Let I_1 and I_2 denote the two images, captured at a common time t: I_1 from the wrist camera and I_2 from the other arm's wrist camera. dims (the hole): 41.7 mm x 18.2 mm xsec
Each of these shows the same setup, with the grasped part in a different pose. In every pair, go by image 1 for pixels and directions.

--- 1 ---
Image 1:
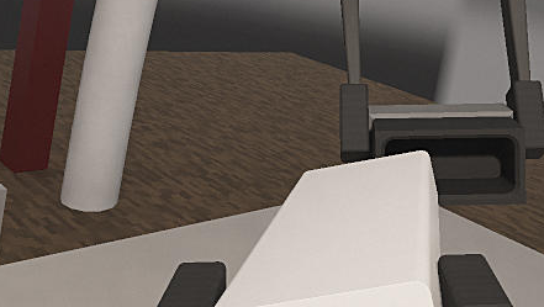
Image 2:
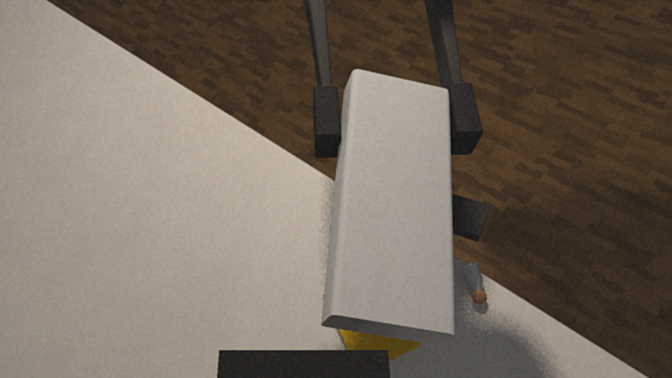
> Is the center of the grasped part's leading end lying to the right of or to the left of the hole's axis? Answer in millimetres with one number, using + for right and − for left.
-26

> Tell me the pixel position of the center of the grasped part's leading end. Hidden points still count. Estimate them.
[369, 187]

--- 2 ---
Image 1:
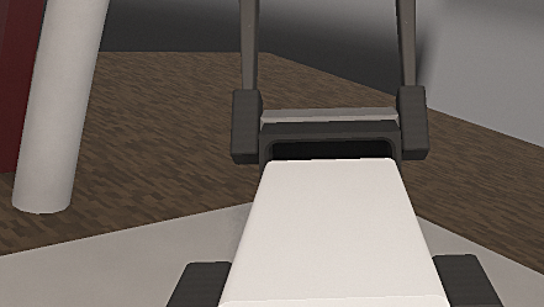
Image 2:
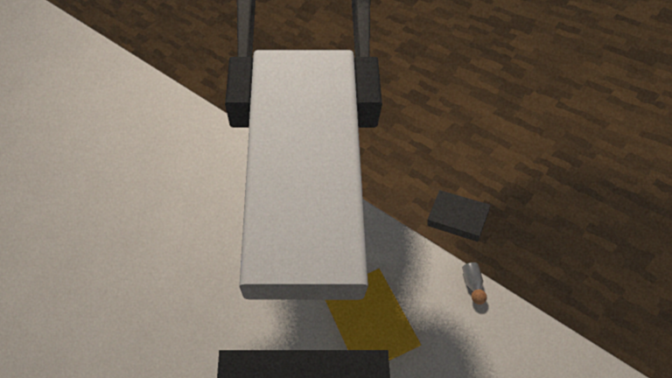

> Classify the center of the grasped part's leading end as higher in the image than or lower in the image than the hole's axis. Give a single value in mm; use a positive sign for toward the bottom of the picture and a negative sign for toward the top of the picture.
0

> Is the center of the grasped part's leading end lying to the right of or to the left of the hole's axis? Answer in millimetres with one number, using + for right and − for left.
0

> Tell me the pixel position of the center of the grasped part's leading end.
[331, 186]

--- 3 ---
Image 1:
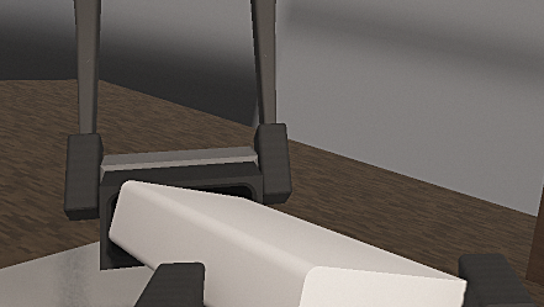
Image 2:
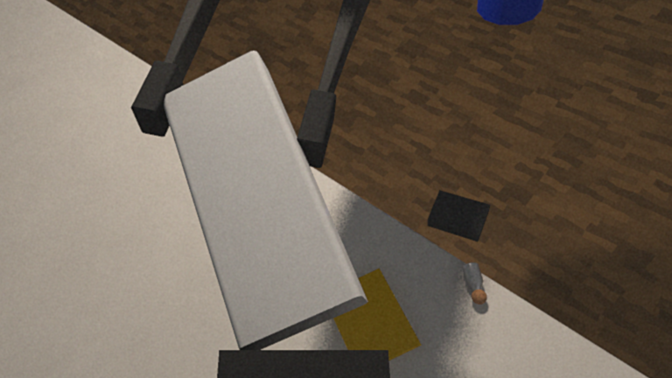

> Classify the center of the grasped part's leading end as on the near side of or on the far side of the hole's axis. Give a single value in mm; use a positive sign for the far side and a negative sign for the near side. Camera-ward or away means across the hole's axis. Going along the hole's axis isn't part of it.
-3

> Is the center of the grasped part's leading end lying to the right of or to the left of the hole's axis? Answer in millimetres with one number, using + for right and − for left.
0

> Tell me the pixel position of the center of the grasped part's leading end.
[182, 218]

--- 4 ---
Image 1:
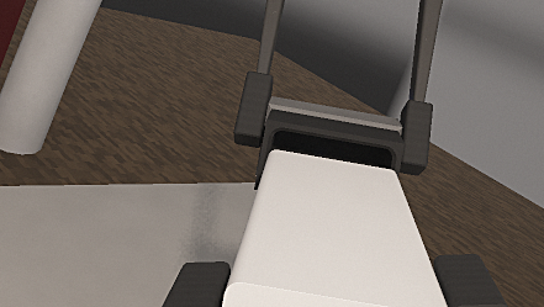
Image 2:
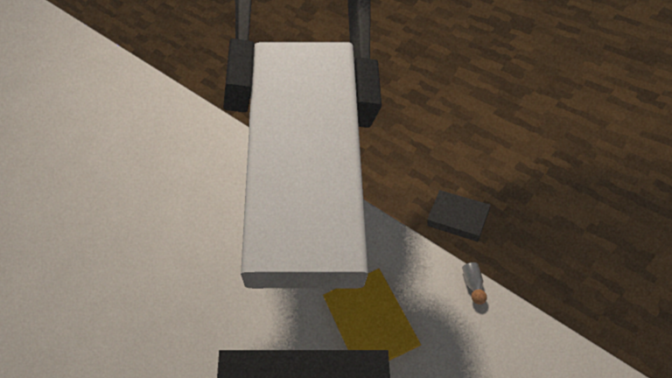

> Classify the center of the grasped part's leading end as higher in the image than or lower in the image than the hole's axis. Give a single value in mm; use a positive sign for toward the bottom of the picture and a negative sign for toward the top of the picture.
0

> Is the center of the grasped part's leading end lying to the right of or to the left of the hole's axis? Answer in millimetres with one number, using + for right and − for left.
0

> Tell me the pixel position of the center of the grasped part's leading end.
[329, 186]
